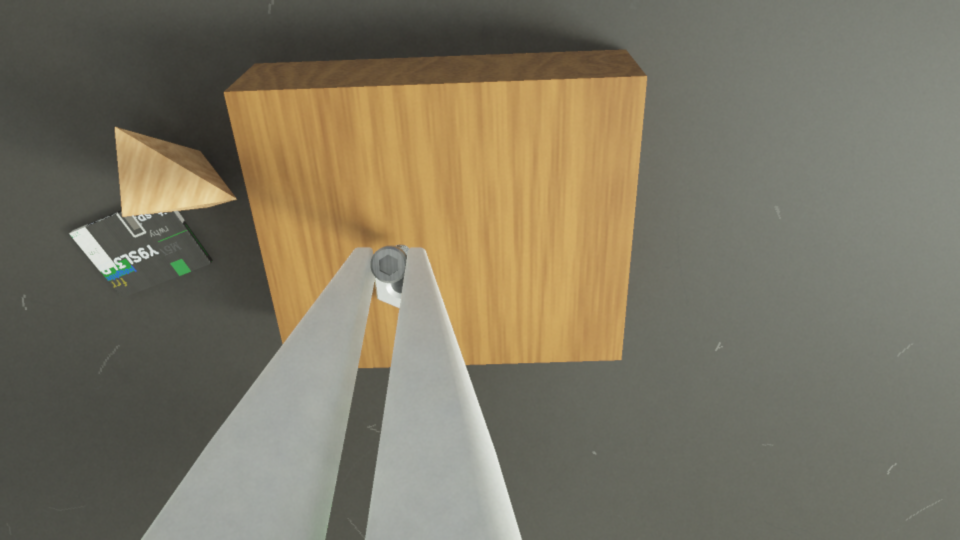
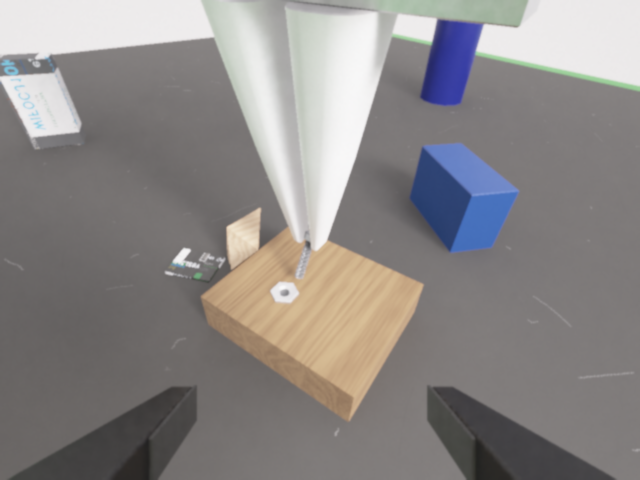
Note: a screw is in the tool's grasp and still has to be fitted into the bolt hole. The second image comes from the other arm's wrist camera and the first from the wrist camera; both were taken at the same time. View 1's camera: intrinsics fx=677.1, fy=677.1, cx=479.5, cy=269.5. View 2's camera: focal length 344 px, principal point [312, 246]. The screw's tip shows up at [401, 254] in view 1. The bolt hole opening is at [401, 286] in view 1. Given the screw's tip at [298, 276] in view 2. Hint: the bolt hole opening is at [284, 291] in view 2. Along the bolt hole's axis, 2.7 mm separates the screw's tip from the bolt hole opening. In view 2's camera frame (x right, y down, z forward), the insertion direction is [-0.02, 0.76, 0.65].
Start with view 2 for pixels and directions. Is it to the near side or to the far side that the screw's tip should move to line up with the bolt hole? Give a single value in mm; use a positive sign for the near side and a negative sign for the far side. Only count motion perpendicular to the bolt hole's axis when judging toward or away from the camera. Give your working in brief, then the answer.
View 2: tip at [298, 276], bolt hole at [284, 291]
View 1: tip at [401, 254], bolt hole at [401, 286]
Let g be the gap along the axis, d the offset away from view 2's camera, and s the offset to the right in view 2
s ≈ 7.9 mm
In view 2 it looks 7.5 mm out along the axis: 0.67 g + 0.75 d - 0.02 s = 7.5
In view 1 it looks -7.9 mm out along the axis: 0.55 g - 0.51 d - 0.66 s = -7.9
Solving: g = 2.5 mm, d = 8.0 mm
=> 8.0
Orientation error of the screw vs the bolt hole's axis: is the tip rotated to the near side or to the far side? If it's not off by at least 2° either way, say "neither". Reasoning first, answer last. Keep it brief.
If it were straight, the screw would be seen about 44° from end-on
It's seen about 64° from end-on
Its tail end leans 64 - 44 = 20° to the far side, so its tip points to the near side
=> near side
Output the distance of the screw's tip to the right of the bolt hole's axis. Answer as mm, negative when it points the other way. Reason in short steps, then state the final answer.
Tip at [298, 276], bolt hole at [284, 291]
Gap along the axis ≈ 2.7 mm
Pushed straight in, it lands at [298, 280]
Its miss has a component of 14.5 px right
Scale that way ≈ 1.82 px/mm
Offset = 14.5 / 1.82 = 8.0 mm
=> 8.0
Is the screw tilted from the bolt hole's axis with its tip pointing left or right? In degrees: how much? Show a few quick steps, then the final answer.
Tip at [298, 276]
20 mm back along its center line: [309, 244]
If it were straight, that would be at [298, 249]
The difference has a component of 10.8 px right
At about 1.91 px/mm, that's 10.8 / 1.91 = 5.7 mm
Its tail end leans asin(5.7 / 20) = 17° that way, so its tip points left
=> left, 17°
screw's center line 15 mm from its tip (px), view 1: [394, 259]
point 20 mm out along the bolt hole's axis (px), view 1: [393, 332]
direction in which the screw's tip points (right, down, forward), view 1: [-0.02, -0.11, 0.99]
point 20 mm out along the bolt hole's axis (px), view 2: [283, 264]
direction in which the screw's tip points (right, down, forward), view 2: [-0.29, 0.89, 0.34]
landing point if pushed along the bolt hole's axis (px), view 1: [402, 248]
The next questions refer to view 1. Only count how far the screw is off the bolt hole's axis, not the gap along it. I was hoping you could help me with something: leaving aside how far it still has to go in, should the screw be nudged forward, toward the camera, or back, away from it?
back
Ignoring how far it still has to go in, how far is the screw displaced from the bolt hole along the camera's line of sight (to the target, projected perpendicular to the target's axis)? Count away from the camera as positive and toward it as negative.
-11.1 mm
